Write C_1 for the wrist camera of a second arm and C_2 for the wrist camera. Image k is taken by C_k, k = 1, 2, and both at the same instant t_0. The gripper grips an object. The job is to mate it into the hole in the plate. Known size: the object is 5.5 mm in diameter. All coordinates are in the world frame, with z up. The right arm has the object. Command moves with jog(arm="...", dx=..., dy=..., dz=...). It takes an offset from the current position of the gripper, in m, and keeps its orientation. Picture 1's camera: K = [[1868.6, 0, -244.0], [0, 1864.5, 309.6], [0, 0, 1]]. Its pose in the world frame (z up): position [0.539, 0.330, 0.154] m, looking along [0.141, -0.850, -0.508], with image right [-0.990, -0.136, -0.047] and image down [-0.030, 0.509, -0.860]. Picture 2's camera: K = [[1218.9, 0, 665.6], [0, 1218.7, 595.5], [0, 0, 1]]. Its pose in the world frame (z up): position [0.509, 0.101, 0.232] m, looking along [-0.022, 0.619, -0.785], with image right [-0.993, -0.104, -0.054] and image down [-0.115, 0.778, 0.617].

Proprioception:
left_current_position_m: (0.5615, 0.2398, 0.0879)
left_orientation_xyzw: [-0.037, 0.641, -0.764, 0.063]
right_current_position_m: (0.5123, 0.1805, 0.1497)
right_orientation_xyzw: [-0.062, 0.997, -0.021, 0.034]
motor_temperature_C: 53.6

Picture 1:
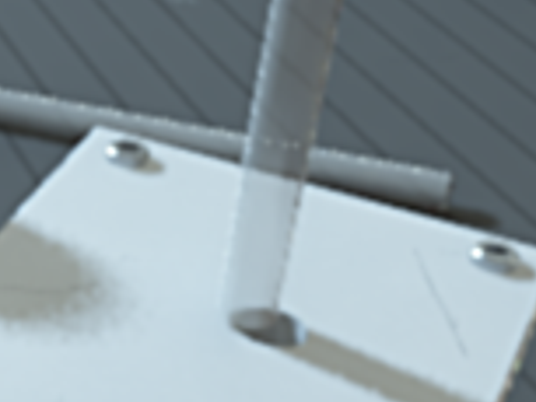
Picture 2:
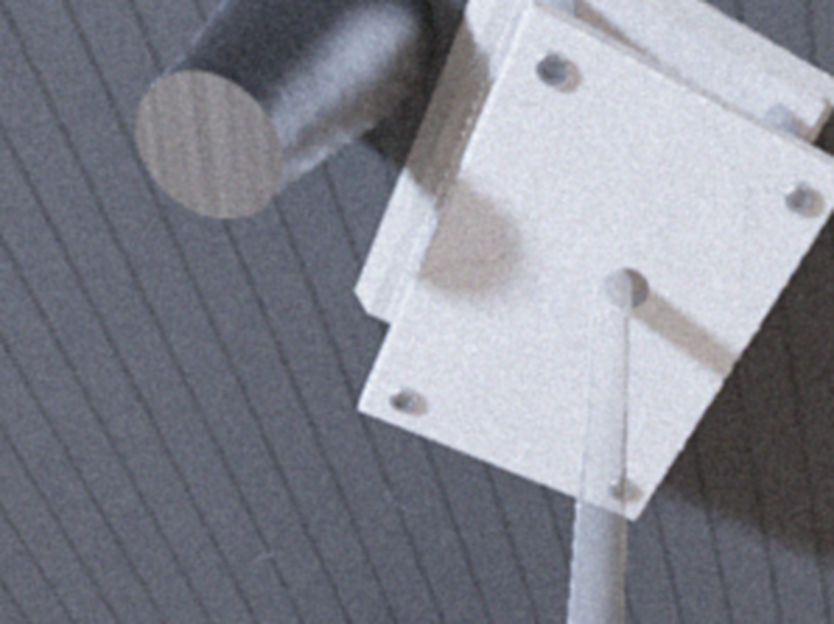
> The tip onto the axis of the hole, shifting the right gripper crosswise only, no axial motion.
jog(arm="right", dx=-0.0023, dy=0.0010, dz=-0.0002)
